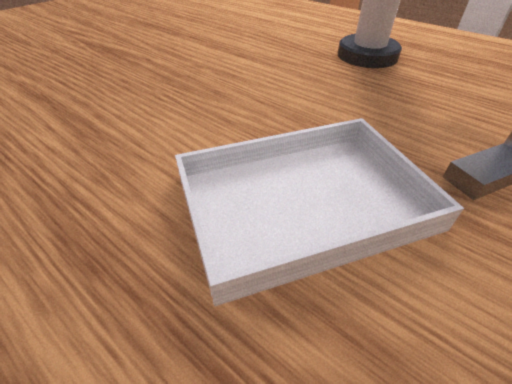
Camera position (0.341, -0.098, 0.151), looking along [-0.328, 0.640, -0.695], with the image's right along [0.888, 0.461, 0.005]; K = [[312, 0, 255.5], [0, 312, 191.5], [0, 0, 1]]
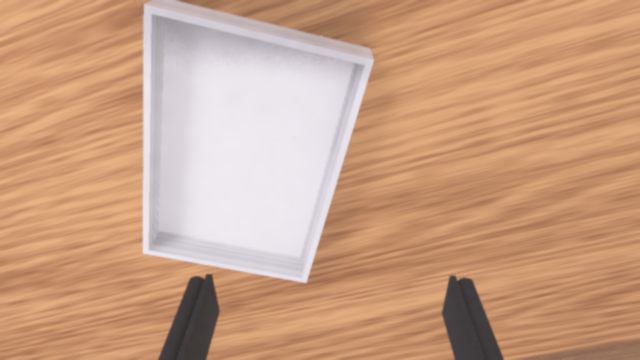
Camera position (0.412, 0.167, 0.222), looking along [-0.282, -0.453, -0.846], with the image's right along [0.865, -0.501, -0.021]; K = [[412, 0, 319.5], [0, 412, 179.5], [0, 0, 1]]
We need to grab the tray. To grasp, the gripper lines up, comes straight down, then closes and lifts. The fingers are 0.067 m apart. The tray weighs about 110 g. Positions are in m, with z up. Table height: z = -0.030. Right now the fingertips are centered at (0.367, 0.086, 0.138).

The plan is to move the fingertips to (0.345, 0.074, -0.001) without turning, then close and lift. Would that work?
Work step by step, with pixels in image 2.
Open fingertips: (252, 142) and (362, 142)
Their height above the table: 0.029 m
Way in: clear.
Between the pads: nothing. They close 0.005 m short of it.
Answer: No.

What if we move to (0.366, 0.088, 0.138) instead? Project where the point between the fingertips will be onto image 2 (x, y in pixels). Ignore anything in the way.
(321, 291)

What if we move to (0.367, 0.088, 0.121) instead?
(327, 249)

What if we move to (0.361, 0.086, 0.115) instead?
(313, 248)

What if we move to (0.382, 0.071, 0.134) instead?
(395, 295)

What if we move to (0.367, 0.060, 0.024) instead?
(352, 164)

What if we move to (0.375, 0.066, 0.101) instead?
(371, 244)

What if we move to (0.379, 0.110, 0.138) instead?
(322, 222)

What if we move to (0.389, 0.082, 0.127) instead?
(399, 250)
